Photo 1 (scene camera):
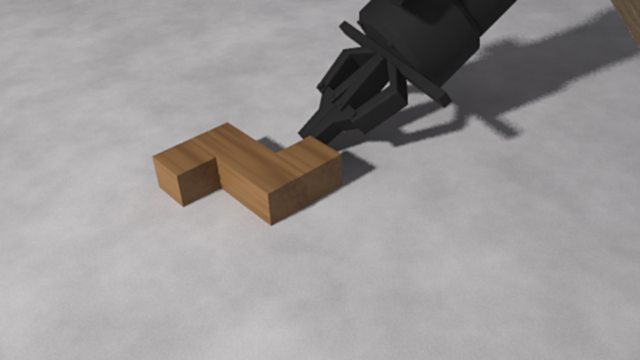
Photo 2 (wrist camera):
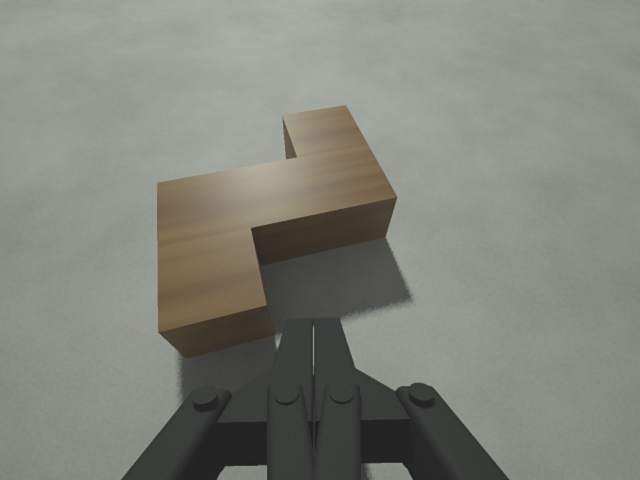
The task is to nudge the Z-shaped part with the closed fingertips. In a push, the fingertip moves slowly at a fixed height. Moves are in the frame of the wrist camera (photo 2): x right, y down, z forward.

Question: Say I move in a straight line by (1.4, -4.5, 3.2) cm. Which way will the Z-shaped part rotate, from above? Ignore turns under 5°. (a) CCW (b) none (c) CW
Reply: a
